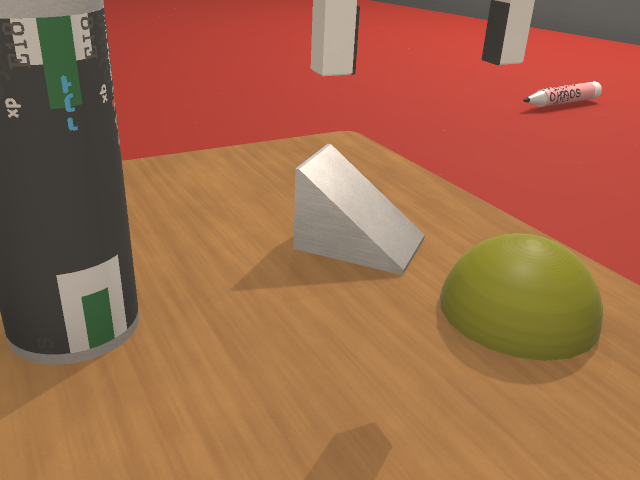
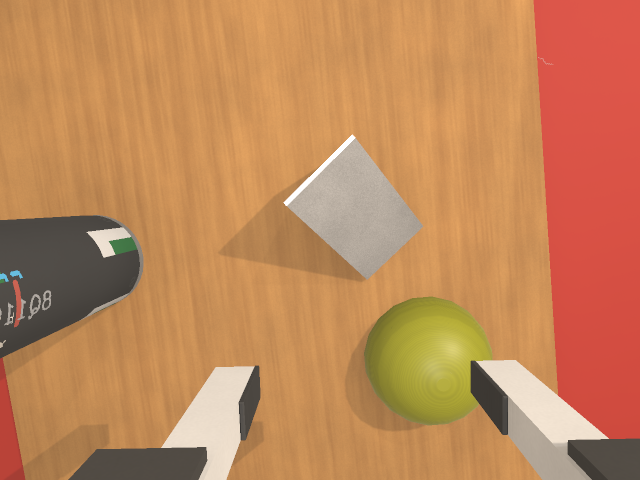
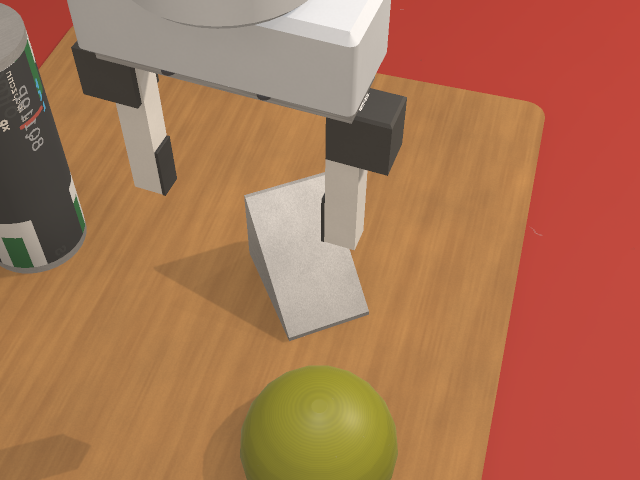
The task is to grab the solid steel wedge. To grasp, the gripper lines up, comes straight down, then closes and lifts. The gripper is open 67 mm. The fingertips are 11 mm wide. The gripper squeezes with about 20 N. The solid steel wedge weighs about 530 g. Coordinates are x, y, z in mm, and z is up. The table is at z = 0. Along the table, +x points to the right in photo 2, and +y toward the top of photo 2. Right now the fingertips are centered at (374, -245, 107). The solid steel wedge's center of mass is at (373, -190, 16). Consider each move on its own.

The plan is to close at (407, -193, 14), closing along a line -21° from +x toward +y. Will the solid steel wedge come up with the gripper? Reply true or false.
false

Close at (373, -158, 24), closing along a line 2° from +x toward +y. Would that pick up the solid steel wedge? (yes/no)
no

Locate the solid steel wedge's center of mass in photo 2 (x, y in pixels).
(347, 203)
